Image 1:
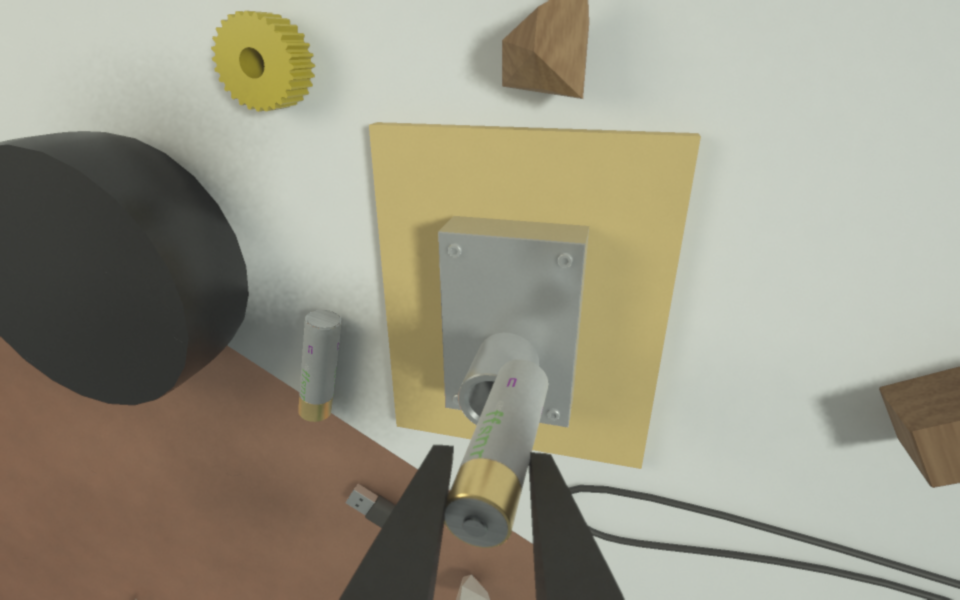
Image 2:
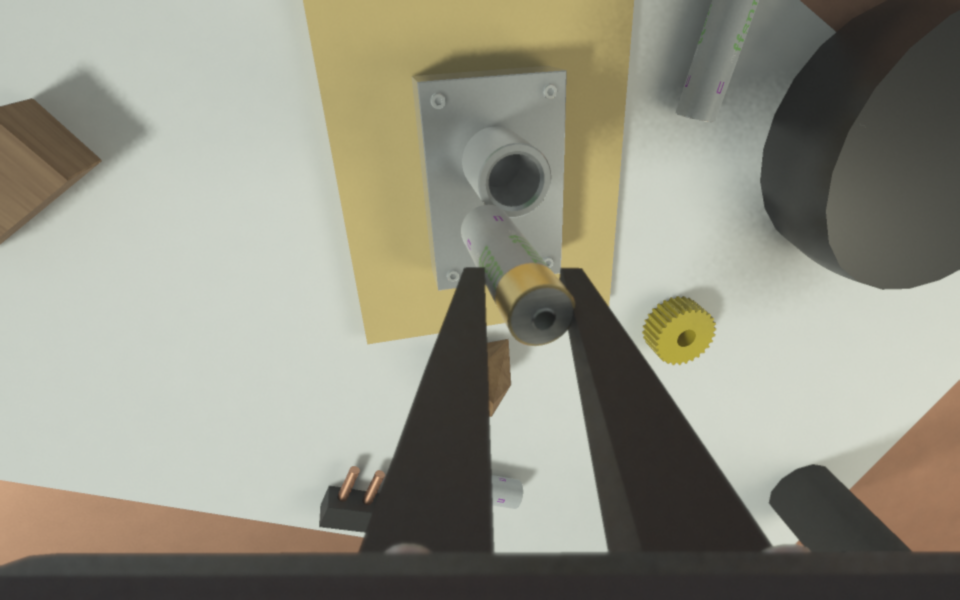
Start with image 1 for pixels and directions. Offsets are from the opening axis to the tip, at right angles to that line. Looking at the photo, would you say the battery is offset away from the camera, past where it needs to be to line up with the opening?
No
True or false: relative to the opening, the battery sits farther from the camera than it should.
False
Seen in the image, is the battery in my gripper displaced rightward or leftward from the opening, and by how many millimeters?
Rightward, 6.3 mm
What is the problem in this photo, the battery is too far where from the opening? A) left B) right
B
